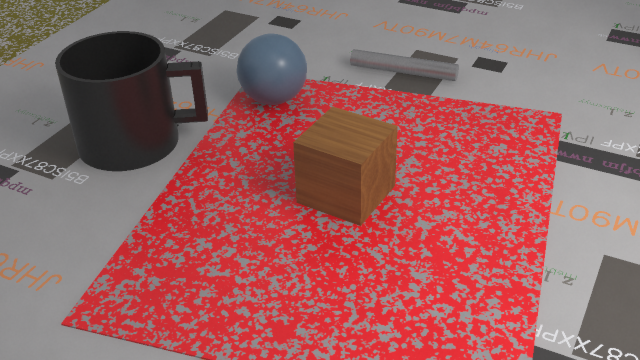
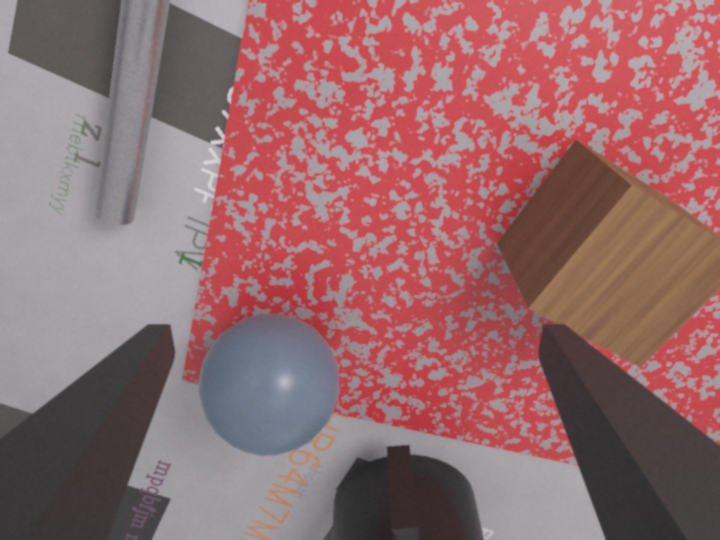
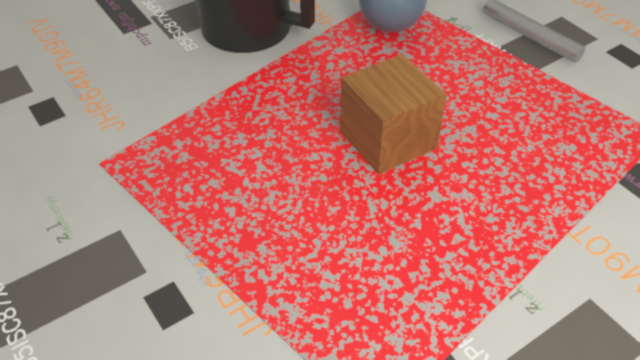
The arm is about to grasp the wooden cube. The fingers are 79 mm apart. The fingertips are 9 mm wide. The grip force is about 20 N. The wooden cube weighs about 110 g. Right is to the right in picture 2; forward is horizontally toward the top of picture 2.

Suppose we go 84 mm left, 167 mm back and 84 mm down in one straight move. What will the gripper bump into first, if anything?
Nothing
